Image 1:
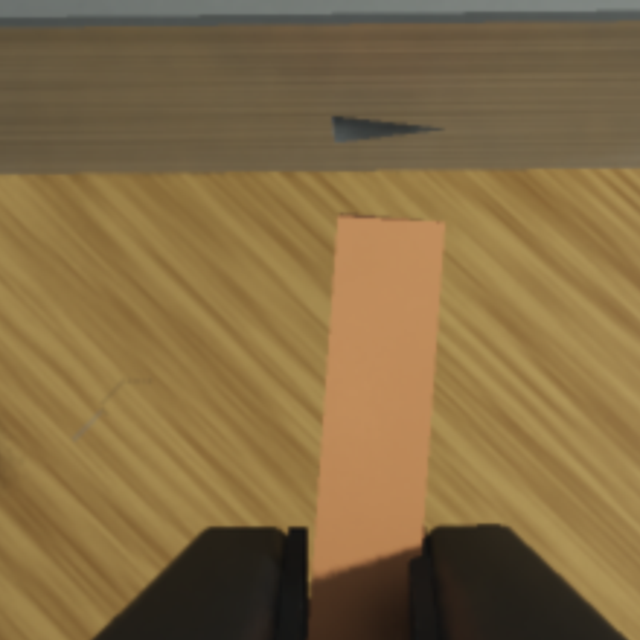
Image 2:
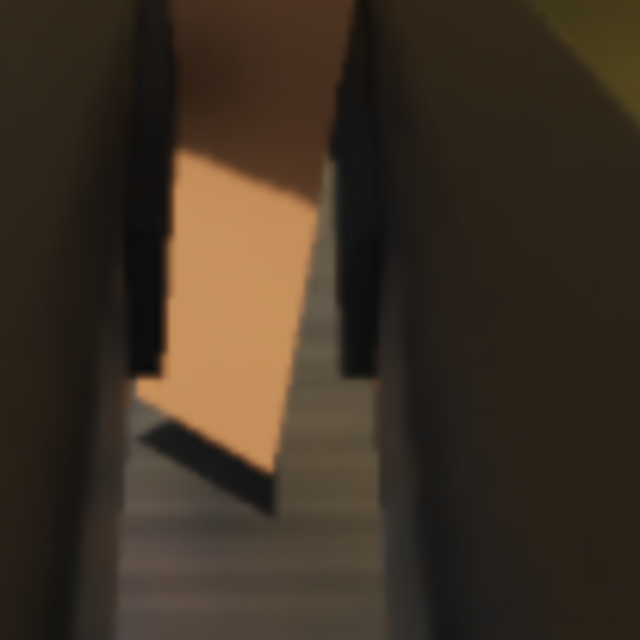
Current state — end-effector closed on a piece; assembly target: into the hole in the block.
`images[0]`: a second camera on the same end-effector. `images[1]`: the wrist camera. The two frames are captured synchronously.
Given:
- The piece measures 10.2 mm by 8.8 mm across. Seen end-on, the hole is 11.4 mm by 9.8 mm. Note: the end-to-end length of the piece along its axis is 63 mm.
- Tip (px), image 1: [374, 217]
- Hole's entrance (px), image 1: [371, 129]
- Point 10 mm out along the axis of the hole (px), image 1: [373, 247]
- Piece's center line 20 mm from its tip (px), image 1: [357, 456]
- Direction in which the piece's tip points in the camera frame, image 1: [0.07, -1.00, 0.01]
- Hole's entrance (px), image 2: [229, 437]
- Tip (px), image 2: [226, 398]
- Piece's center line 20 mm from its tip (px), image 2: [251, 217]
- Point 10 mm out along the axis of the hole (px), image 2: [228, 379]
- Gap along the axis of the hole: 7.5 mm
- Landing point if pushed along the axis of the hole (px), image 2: [227, 441]
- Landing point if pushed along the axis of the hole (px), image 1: [373, 129]

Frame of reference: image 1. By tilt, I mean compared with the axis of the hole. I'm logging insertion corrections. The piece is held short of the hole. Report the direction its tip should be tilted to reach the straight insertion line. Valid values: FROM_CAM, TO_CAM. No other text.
FROM_CAM

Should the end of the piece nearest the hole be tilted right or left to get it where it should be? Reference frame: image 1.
left

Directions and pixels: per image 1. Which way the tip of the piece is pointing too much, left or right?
It points too much to the right.
